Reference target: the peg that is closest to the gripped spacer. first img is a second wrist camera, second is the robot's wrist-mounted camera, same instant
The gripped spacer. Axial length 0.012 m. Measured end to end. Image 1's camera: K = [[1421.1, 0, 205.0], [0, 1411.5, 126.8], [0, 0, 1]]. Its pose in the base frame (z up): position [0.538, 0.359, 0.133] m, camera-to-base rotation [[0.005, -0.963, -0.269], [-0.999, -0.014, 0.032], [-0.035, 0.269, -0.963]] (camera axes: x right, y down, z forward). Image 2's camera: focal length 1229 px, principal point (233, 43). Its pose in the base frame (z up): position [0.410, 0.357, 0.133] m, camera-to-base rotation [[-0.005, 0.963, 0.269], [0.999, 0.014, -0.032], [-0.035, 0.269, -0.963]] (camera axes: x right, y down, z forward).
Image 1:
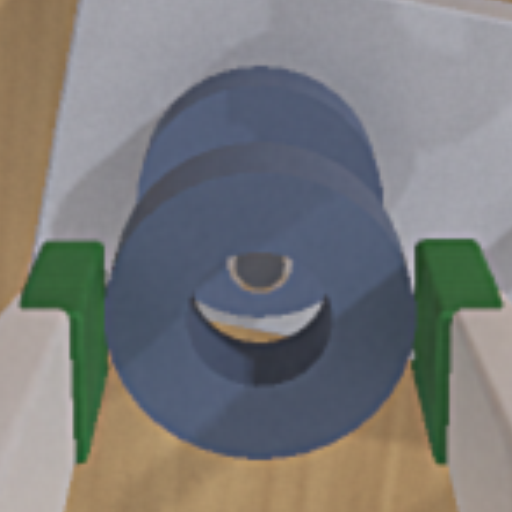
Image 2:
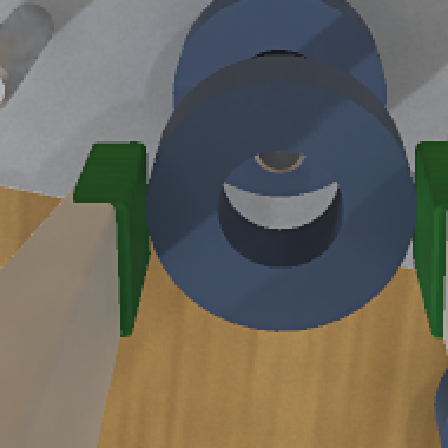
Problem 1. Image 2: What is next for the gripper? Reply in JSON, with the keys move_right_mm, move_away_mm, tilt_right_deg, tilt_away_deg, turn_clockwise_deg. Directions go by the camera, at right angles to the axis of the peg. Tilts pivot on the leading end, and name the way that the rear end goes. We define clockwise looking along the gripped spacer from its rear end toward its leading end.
{"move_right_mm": -0.1, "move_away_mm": -1.0, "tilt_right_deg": 0, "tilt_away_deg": 0, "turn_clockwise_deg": 0}
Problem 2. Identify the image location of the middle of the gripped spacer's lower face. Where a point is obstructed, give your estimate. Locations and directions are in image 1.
(258, 279)
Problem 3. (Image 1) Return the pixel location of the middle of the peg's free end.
(259, 265)
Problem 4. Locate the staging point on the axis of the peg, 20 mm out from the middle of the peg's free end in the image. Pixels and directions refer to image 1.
(260, 330)
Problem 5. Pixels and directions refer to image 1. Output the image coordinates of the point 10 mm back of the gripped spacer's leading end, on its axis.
(259, 312)
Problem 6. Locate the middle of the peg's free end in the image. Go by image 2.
(279, 149)
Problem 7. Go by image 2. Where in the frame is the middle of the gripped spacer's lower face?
(280, 175)
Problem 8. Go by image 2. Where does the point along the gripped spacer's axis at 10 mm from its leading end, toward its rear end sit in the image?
(280, 203)
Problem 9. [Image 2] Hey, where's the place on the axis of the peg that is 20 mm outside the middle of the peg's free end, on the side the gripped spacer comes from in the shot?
(279, 203)
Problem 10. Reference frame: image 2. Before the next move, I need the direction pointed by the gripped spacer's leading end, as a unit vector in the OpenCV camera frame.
[0.04, -0.27, 0.96]
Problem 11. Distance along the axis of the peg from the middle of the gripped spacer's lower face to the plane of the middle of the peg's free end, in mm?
7.4 mm
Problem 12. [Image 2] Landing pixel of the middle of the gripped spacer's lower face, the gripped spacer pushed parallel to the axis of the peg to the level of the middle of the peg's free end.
(280, 156)
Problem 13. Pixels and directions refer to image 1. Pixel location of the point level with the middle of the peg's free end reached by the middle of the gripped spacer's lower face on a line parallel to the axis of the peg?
(258, 258)
